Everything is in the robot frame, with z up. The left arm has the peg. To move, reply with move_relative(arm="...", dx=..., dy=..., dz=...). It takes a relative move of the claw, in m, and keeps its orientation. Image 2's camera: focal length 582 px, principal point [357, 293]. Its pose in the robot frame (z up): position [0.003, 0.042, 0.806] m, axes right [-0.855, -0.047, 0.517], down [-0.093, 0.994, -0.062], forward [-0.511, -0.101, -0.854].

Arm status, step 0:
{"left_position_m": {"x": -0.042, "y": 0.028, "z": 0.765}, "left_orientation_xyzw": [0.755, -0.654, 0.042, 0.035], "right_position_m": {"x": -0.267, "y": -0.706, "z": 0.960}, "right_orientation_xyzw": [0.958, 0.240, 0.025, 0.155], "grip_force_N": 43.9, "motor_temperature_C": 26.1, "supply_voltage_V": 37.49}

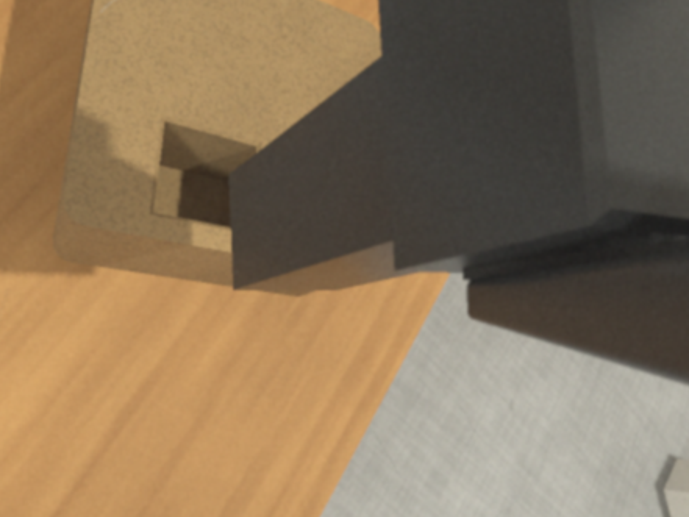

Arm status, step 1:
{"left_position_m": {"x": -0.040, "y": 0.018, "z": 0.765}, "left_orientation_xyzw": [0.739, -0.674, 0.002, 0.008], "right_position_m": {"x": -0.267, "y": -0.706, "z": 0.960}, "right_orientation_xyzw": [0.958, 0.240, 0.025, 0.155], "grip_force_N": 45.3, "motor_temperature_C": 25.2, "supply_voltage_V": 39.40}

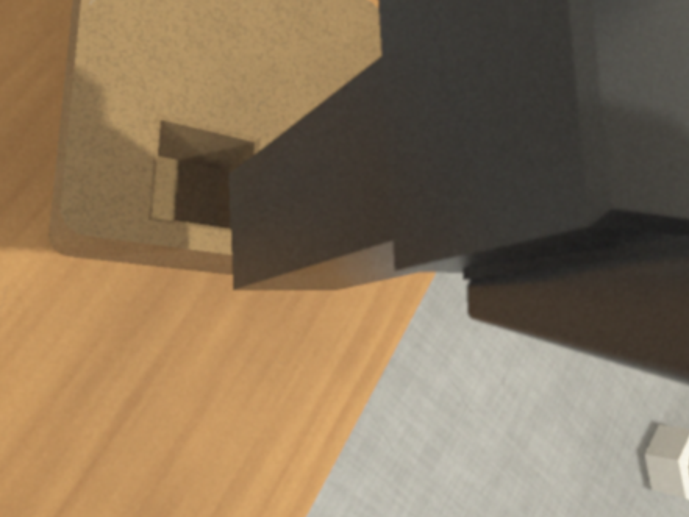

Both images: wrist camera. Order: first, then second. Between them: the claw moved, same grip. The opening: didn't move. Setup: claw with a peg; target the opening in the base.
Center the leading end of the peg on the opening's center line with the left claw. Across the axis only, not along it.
move_relative(arm="left", dx=0.004, dy=-0.019, dz=0.000)
